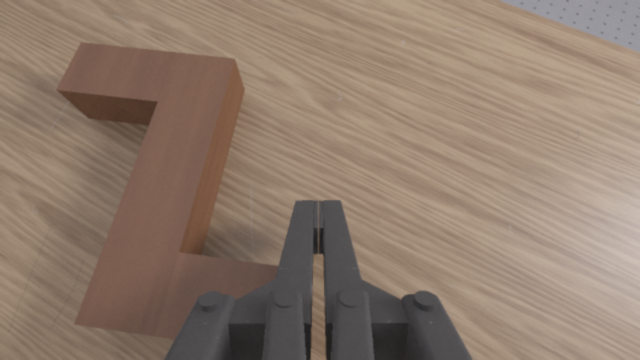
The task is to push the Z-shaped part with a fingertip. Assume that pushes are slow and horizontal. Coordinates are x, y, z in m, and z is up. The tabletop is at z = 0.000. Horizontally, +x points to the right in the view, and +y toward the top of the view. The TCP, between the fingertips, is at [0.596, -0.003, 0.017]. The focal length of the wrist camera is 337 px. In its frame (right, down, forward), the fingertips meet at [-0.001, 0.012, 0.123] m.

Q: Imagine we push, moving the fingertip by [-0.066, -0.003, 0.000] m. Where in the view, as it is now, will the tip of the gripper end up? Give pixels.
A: [134, 220]

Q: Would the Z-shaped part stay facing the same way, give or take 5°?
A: No.
